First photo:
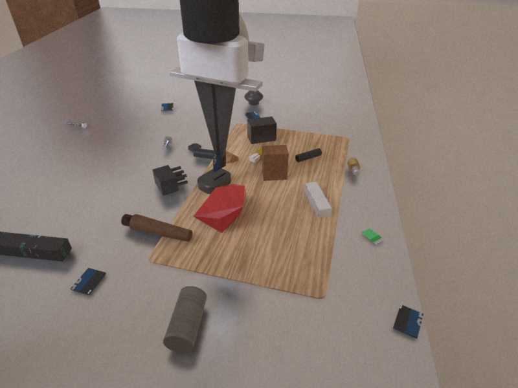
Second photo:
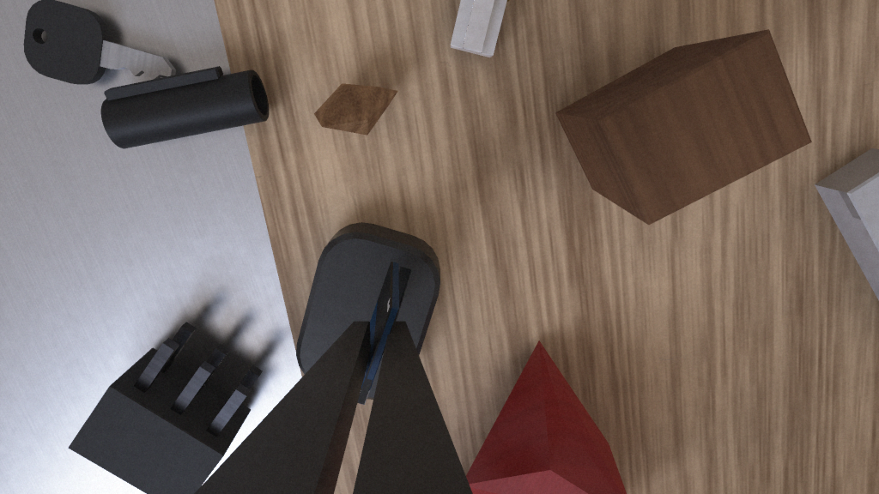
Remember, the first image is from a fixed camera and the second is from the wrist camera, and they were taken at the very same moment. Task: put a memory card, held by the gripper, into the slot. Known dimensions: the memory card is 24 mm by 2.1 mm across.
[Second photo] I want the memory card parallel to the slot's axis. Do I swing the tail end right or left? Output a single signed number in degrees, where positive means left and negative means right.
+4
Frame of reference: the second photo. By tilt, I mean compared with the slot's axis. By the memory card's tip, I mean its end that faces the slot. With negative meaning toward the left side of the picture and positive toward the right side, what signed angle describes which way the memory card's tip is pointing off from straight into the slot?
-4°
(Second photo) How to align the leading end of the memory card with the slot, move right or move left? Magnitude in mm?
4.0 mm right
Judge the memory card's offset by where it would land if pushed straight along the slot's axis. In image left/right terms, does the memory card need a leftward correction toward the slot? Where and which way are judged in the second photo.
No
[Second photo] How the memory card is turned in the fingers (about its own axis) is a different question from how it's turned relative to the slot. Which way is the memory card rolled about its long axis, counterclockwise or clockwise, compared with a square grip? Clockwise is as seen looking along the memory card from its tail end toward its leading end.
clockwise
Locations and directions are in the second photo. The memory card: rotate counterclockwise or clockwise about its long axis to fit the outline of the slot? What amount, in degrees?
3° counterclockwise
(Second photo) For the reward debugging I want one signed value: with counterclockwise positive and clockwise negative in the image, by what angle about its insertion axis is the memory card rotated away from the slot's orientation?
-3°
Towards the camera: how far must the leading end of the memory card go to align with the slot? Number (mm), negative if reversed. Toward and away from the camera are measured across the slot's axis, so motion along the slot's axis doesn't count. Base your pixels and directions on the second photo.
-4.4
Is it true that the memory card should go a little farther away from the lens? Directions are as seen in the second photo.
Yes
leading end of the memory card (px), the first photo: (219, 168)
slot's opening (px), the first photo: (220, 176)
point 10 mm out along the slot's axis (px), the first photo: (219, 170)
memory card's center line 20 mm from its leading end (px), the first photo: (219, 158)
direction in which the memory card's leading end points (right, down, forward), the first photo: [-0.06, 0.75, 0.66]
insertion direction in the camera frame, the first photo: [0.00, 0.78, 0.62]
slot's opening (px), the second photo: (394, 308)
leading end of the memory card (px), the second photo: (380, 302)
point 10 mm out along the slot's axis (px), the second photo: (391, 321)
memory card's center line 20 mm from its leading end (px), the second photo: (378, 333)
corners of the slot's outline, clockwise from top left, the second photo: (401, 267), (411, 270), (387, 347), (377, 345)
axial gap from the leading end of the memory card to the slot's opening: 9.5 mm
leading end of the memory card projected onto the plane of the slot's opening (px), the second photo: (384, 290)
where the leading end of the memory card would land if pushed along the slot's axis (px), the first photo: (220, 173)
